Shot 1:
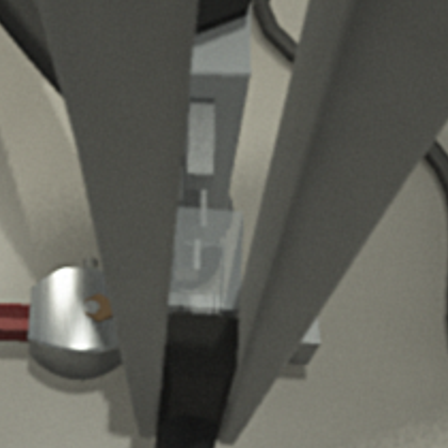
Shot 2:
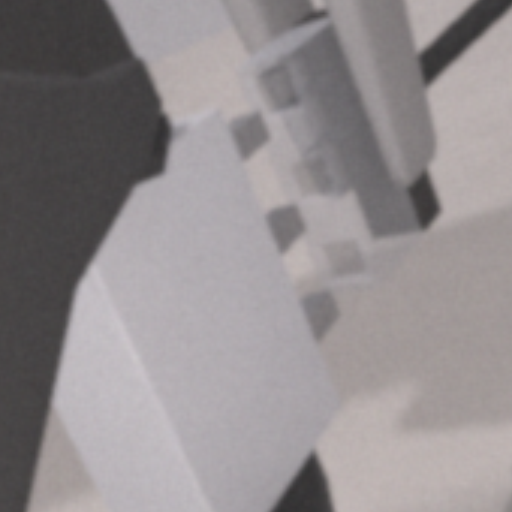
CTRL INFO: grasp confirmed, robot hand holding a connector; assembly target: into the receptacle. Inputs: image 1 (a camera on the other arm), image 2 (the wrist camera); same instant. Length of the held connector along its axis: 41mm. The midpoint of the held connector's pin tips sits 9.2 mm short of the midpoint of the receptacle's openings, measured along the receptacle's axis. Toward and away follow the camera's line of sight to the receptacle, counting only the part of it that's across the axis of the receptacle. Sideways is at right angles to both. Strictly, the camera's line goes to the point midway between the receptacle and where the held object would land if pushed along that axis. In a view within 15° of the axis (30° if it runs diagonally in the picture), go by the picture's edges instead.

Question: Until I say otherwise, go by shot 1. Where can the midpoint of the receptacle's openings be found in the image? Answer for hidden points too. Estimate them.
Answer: (199,279)
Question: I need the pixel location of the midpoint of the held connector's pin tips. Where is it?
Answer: (193,232)
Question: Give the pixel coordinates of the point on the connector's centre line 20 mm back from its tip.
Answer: (195,132)
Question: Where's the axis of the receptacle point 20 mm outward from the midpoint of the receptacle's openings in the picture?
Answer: (205,173)
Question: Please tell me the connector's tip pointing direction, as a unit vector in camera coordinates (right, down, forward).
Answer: [-0.07, 0.91, -0.42]
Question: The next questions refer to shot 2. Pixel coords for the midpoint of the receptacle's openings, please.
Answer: (309,181)
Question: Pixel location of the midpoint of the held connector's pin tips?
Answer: (289,218)
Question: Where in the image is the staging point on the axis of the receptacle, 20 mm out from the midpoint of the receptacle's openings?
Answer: (234,255)
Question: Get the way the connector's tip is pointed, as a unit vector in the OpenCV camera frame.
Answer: [0.48, -0.51, 0.72]
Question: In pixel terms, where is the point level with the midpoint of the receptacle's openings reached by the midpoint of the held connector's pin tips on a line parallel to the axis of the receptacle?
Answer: (321,186)
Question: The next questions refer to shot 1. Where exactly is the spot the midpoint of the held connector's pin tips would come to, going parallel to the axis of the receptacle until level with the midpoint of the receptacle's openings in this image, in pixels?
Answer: (189,282)
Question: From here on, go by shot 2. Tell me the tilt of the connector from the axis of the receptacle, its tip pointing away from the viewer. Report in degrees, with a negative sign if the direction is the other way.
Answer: 2
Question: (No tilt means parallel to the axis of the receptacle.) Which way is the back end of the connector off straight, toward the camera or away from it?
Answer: Toward the camera, by 2°.
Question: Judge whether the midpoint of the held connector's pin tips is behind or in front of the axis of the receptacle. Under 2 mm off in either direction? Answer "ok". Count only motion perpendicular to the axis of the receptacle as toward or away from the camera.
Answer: ok
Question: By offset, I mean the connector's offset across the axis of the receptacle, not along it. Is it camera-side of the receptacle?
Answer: Yes.
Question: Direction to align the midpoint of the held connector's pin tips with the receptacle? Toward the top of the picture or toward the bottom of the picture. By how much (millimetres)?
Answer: 2 mm up
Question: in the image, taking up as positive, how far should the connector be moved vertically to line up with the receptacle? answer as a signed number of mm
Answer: +2 mm
